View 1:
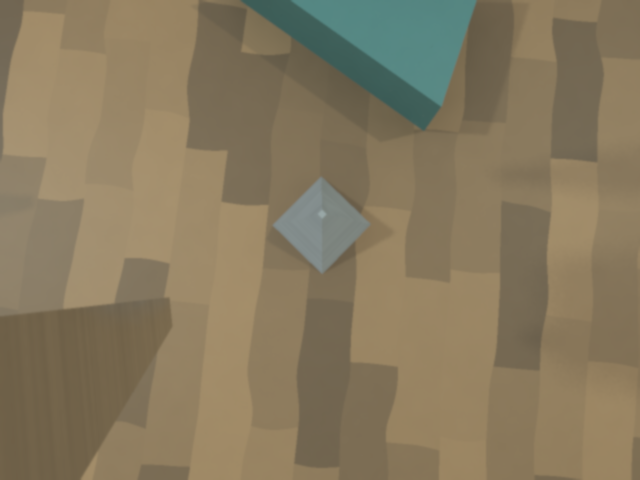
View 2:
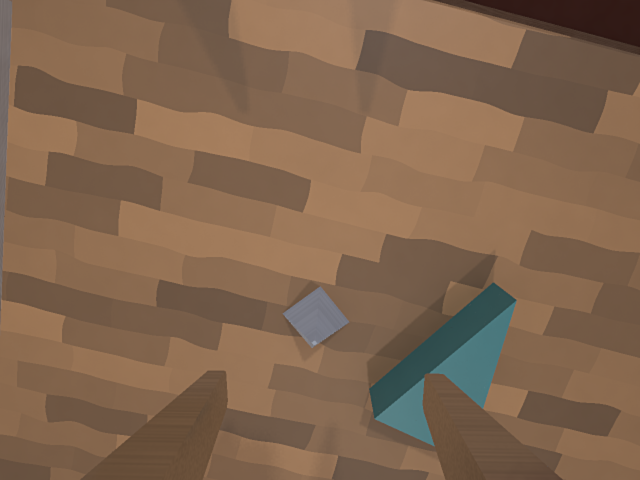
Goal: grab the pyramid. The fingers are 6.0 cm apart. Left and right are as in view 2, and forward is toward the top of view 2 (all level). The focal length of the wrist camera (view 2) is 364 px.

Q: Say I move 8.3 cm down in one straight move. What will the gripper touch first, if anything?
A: Nothing

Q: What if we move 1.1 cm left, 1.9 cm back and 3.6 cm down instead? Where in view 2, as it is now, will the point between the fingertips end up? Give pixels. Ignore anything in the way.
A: [298, 373]

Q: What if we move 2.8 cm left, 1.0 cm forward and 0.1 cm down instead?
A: [232, 356]

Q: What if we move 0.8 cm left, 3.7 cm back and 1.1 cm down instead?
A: [302, 459]

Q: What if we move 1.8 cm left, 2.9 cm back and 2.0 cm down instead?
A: [276, 421]

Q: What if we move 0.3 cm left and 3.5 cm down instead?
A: [318, 333]

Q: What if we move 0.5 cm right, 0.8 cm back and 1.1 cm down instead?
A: [339, 388]
